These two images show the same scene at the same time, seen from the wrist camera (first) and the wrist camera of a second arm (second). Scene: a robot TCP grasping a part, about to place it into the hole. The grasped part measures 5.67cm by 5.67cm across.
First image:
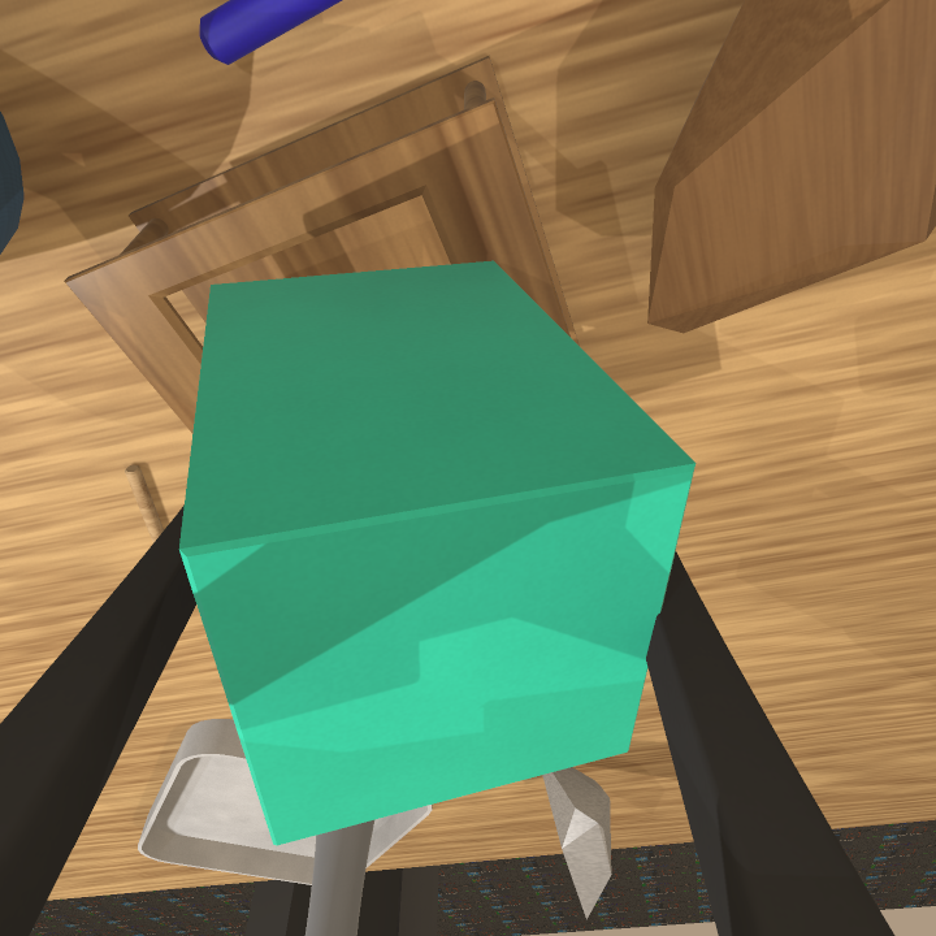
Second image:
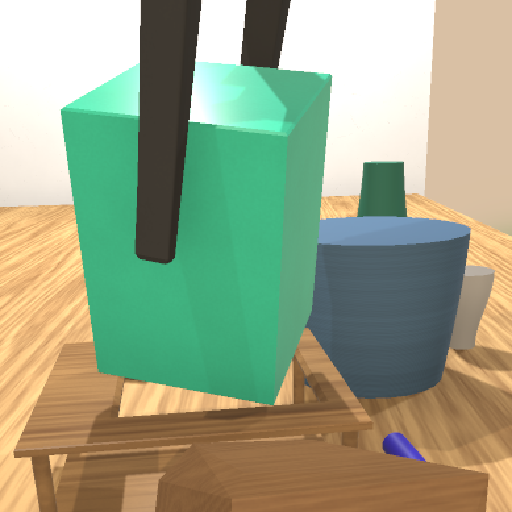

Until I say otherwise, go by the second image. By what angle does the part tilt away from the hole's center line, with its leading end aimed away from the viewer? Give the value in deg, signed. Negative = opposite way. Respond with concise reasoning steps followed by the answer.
If it were straight, the part would be seen about 73° from end-on
It's seen about 56° from end-on
Its rear end leans 73 - 56 = 17° toward the viewer, so its leading end points away from the viewer
Answer: 17

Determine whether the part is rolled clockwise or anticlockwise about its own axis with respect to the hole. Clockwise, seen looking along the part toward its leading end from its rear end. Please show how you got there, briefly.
Across its leading end, its midline runs from (135, 327) to (292, 354)
Matched to the hole, that would run from (129, 344) to (293, 336)
So it's rolled about 22° clockwise
Answer: clockwise

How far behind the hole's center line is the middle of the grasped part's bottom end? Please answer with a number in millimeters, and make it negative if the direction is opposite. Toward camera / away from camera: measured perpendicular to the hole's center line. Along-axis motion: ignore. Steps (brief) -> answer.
The second image: leading end at (212, 340), hole at (214, 373)
The first image: leading end at (369, 395), hole at (353, 369)
Let g be the gap along the axis, d the offset away from the second image's camera, and s the offset to the right in the second image
s ≈ 0.1 mm
In the second image it looks 10.9 mm out along the axis: 0.94 g + 0.34 d = 10.9
In the first image it looks 4.8 mm across the axis (right is positive): -0.81 d - 0.58 s = 4.8
Solving: g = 13.8 mm, d = -6.0 mm
Answer: -6.0

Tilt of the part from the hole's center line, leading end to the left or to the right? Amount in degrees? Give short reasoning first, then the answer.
Leading end at (212, 340)
50 mm back along its center line: (210, 198)
If it were straight, that would be at (203, 186)
The difference has a component of 5.6 px to the right
At about 3.32 px/mm, that's 5.6 / 3.32 = 1.7 mm
Its rear end leans asin(1.7 / 50) = 2° that way, so its leading end points to the left
Answer: left, 2°
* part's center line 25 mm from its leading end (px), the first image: (388, 454)
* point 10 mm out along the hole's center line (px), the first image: (348, 393)
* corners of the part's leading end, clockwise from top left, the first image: (214, 286), (489, 263), (485, 477), (263, 513)
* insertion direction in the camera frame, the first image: [0.00, -0.67, 0.75]
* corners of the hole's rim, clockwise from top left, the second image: (127, 351), (288, 340), (321, 399), (116, 415)
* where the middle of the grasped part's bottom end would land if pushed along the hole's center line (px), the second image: (214, 378)
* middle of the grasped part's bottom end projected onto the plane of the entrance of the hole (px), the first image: (375, 362)
